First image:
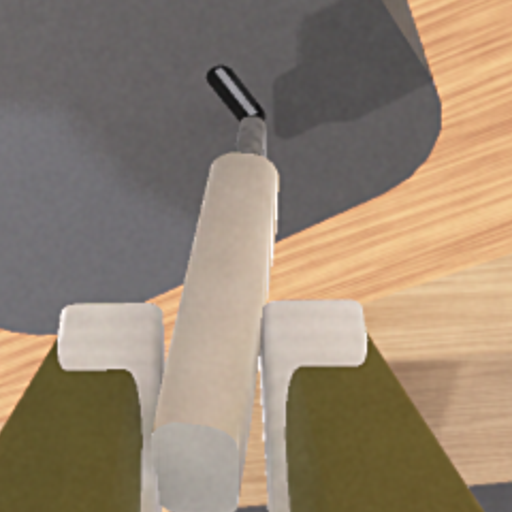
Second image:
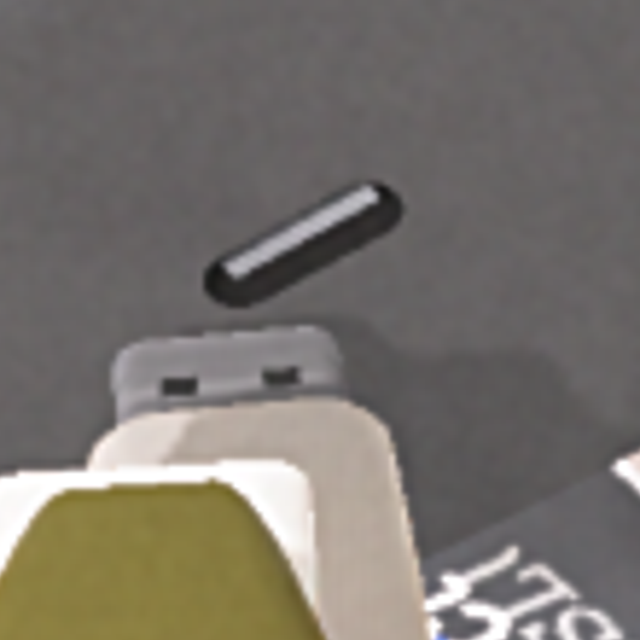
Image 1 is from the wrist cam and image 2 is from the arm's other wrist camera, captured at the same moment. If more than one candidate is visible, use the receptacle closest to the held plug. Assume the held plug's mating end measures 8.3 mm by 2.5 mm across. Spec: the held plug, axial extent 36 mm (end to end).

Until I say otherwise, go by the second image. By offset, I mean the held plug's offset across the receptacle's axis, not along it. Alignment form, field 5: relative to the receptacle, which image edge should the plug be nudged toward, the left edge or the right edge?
Right edge
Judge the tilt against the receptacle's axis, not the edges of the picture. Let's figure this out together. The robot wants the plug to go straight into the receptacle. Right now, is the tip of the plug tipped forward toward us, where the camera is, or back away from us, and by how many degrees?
Back away from us, 9 degrees.
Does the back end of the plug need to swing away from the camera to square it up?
Yes
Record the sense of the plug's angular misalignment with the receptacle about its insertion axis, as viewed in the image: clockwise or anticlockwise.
clockwise
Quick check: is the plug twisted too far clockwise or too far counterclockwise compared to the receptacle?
clockwise
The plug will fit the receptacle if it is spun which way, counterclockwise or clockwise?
counterclockwise
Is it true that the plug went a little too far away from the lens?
Yes
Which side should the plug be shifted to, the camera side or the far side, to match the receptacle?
The camera side, 1 mm.
